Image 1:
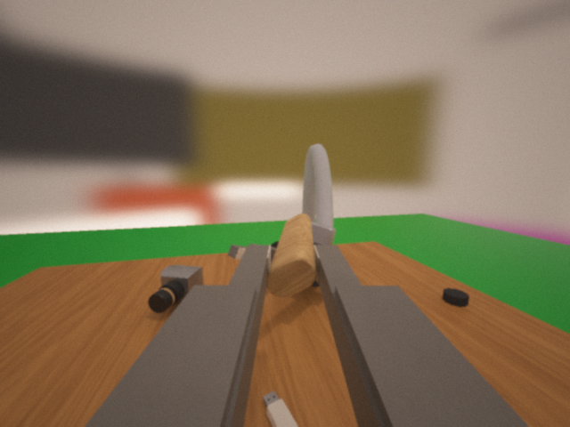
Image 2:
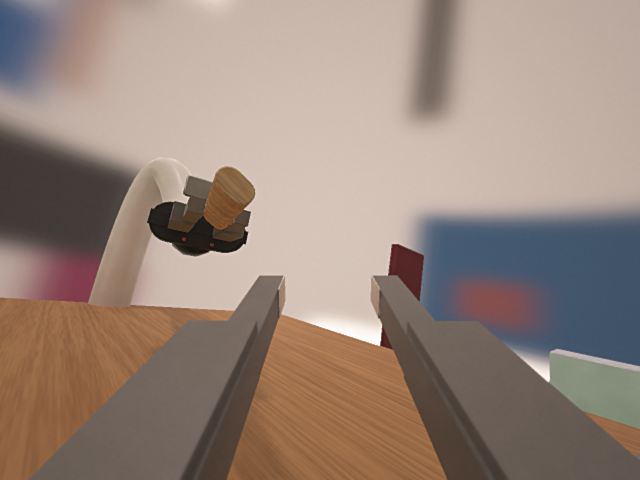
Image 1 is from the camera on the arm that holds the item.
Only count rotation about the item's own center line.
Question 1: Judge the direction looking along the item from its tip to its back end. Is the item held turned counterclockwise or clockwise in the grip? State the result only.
Clockwise

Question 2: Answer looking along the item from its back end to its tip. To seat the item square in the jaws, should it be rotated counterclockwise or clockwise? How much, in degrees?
Clockwise, 31 deg

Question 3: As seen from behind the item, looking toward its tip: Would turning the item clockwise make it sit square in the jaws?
Yes
